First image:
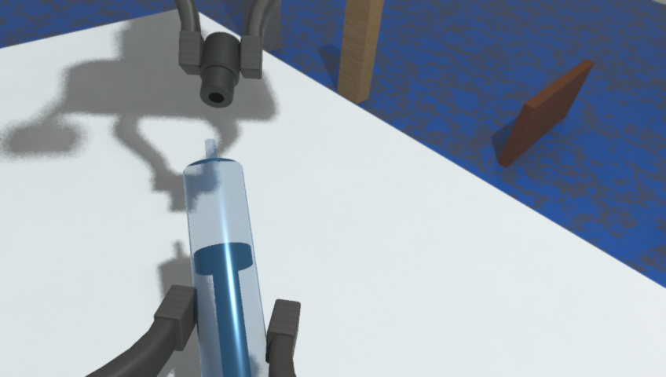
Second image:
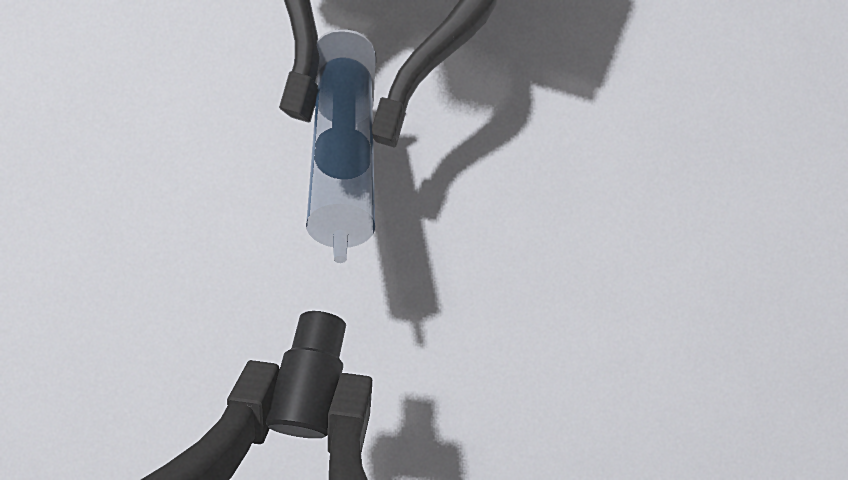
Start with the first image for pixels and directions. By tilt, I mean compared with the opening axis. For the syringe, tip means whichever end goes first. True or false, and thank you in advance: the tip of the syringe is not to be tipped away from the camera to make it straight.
False

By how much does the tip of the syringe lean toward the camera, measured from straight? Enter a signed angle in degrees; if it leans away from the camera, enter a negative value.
6°

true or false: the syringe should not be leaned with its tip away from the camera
false

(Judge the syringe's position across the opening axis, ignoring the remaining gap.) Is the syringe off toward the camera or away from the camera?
away from the camera

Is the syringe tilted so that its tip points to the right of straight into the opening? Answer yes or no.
no

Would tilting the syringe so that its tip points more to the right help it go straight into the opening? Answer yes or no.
yes

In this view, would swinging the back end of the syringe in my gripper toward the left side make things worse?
No
